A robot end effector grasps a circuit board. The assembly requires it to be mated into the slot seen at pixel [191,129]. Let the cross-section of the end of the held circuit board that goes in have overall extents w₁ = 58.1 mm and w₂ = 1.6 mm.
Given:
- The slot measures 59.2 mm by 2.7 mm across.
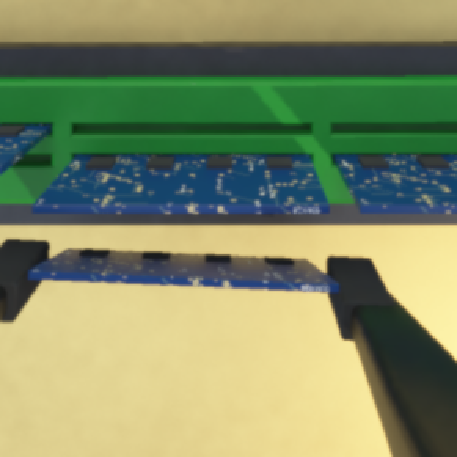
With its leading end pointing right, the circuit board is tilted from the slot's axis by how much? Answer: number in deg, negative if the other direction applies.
-3

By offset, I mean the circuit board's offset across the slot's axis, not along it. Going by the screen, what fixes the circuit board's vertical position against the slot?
Bring it higher

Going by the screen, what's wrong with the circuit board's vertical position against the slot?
It's low

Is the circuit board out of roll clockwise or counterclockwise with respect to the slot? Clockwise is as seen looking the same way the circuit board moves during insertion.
Clockwise

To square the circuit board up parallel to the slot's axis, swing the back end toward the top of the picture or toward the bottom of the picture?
Down

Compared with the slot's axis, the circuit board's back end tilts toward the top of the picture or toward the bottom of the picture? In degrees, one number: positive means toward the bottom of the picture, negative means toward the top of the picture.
-14
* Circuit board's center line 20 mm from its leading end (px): (186, 265)
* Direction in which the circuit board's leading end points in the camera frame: [-0.03, 0.19, 0.98]
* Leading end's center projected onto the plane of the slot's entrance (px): (188, 252)
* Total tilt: 14°
